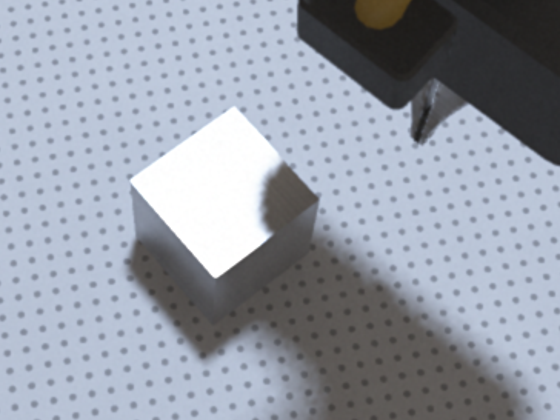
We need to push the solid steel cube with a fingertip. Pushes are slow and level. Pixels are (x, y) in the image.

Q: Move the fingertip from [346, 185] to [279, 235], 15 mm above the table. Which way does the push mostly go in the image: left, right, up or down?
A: left

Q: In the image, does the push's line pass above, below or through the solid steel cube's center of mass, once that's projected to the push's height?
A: Below it

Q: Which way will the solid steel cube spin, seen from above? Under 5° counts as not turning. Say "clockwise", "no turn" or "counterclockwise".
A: clockwise
